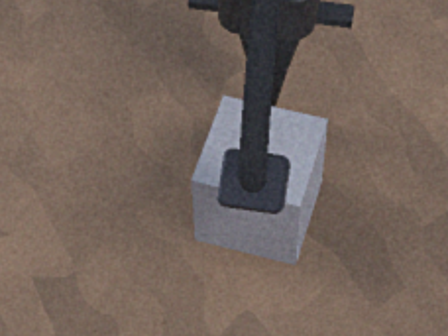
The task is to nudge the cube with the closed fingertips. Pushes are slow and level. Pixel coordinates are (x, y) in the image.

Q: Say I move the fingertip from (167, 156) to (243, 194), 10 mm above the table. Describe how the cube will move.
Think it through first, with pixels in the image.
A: In the image, it goes mostly right.
The center of mass is at (259, 181). Projected to the push's height, it's at (259, 201).
The push's line passes through the center of mass.
Pushing right, through the center of mass, slides it with almost no turn.
Answer: It slides along with almost no turn.
